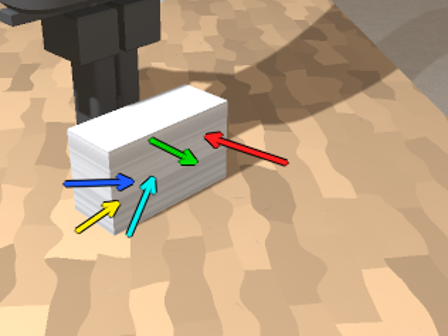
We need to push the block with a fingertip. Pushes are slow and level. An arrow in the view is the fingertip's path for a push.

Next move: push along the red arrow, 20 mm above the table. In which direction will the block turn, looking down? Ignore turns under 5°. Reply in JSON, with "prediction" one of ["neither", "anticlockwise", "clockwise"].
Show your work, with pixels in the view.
The push goes from (285, 162) to (207, 136).
In the view, it goes mostly left.
The center of mass is at (152, 154). Projected to the push's height, it's at (152, 160).
The push's line passes above the center of mass.
Pushing left, above the center of mass, turns it counterclockwise.
Answer: {"prediction": "anticlockwise"}
